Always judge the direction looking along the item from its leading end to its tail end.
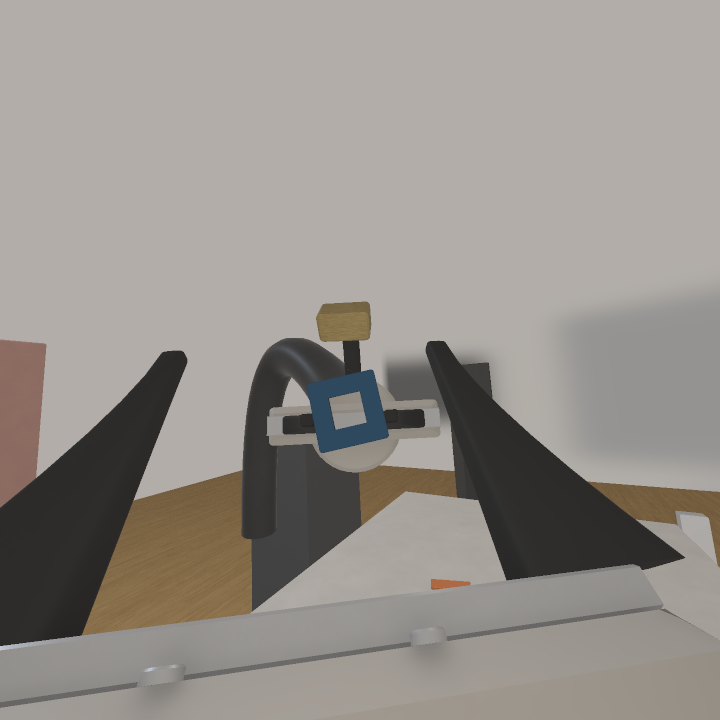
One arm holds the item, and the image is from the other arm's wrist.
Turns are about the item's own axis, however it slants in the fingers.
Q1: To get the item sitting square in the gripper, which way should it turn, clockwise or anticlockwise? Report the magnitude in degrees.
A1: clockwise, 10°
